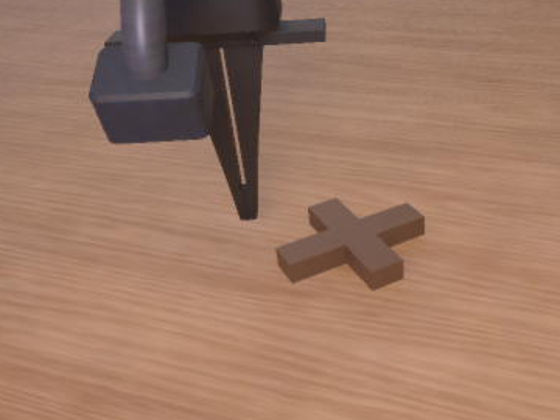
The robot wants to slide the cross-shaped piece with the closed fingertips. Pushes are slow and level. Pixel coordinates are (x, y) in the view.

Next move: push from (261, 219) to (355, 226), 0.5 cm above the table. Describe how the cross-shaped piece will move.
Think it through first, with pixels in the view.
In the view, it goes mostly right.
The center of mass is at (352, 240).
The push's line passes above the center of mass.
Pushing right, above the center of mass, turns it clockwise.
Answer: It slides, and turns clockwise by about 30° (seen from above).
